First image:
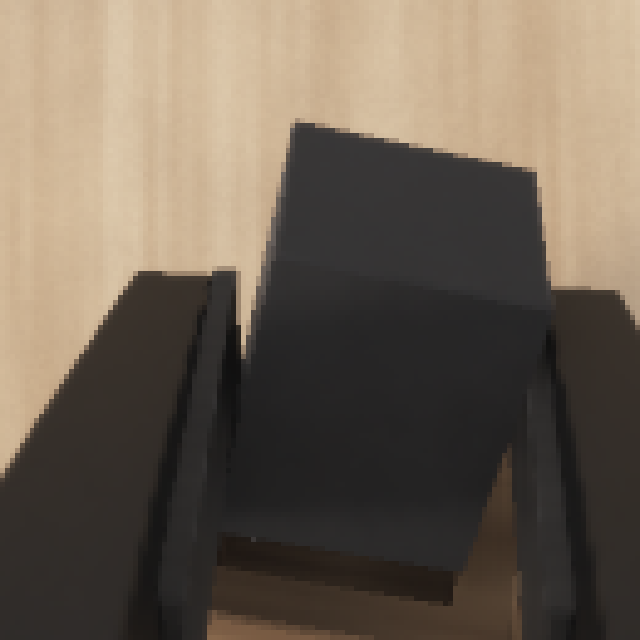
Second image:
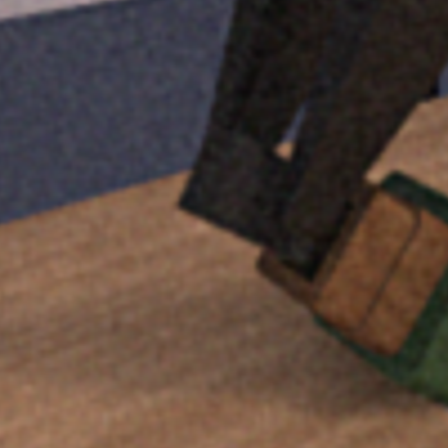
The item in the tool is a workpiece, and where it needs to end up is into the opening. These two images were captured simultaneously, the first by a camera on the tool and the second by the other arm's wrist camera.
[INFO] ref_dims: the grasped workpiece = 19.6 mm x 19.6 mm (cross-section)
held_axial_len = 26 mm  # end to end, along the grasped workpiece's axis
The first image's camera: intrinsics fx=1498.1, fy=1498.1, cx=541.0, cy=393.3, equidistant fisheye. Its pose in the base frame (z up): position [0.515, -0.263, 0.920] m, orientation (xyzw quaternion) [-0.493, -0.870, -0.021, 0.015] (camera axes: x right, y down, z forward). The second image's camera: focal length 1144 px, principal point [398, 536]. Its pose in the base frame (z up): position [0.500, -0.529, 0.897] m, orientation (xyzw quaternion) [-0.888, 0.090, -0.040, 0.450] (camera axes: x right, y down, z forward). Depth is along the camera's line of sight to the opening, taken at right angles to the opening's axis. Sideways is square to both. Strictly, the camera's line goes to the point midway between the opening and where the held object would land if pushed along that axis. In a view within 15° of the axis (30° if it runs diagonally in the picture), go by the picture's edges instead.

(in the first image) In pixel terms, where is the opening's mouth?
[343, 498]
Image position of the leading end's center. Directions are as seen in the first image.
[343, 473]
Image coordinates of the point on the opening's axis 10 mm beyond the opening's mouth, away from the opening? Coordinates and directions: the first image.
[352, 407]
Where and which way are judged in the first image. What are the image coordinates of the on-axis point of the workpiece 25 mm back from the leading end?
[412, 220]
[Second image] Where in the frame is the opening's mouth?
[311, 231]
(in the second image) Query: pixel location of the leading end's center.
[302, 220]
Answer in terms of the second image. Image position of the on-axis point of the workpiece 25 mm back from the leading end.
[212, 174]
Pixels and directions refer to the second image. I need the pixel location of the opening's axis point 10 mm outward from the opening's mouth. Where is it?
[280, 214]
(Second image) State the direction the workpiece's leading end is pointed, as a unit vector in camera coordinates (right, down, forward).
[0.75, 0.25, 0.61]
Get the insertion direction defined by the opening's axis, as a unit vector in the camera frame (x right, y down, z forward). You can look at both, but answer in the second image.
[0.68, 0.22, 0.70]
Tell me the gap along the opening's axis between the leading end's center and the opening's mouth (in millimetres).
3.8 mm
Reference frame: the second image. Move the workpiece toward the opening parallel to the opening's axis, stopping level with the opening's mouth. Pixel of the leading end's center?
[313, 227]
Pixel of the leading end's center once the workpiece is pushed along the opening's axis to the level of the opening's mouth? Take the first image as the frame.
[340, 507]
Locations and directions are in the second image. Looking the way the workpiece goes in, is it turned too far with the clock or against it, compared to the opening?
Against it
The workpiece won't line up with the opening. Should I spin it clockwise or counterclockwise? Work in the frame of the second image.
Spin it 7.3° clockwise.
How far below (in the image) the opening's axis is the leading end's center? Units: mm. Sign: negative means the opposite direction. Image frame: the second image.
-1.2
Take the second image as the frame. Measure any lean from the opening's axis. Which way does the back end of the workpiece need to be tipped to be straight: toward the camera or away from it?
The back end needs to be tipped toward the camera.
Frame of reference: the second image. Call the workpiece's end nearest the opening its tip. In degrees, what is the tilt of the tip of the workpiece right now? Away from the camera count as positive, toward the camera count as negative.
-6.9°
